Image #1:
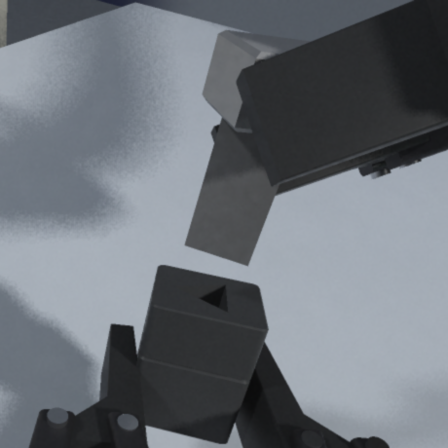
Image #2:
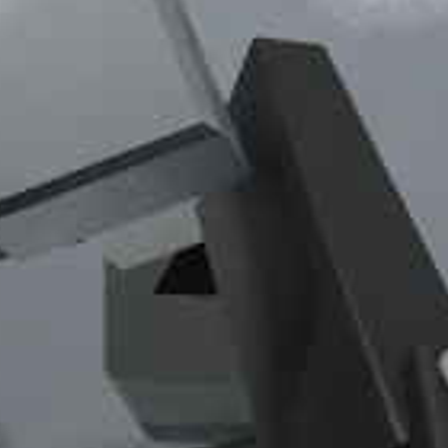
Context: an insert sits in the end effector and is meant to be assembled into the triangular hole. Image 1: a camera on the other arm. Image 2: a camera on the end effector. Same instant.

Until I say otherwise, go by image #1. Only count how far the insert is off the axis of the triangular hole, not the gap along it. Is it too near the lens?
Yes
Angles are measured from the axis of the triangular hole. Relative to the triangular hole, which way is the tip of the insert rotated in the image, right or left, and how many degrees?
Left, 2 degrees
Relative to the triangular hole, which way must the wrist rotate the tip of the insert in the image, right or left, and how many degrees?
Right, 2 degrees
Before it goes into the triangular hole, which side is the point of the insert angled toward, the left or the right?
It's angled toward the left.
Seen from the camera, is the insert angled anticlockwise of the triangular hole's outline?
Yes
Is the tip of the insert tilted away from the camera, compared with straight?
Yes
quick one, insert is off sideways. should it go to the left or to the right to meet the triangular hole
to the right
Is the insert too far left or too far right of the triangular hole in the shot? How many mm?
Left, 1 mm
